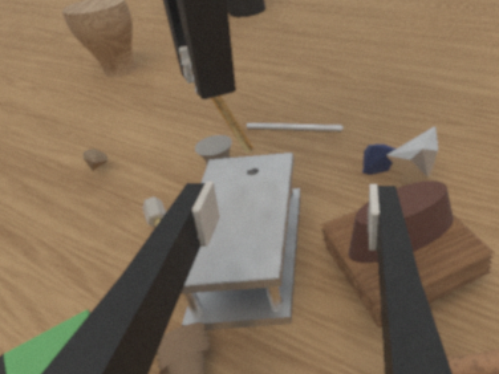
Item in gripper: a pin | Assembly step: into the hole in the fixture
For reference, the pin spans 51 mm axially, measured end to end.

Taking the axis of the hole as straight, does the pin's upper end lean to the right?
No
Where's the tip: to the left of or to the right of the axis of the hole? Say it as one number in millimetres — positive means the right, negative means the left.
1
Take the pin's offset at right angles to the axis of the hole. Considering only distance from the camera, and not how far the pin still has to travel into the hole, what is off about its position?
It is too far from the camera
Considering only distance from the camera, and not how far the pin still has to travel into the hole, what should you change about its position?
Move it closer to the camera
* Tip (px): [250, 150]
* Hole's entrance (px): [252, 171]
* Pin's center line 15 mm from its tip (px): [234, 126]
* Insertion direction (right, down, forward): [0.08, 0.79, 0.61]
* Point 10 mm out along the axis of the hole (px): [248, 155]
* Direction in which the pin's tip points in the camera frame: [0.36, 0.72, 0.60]
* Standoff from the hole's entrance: 11 mm
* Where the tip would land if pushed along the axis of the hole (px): [254, 168]
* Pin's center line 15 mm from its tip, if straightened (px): [243, 124]
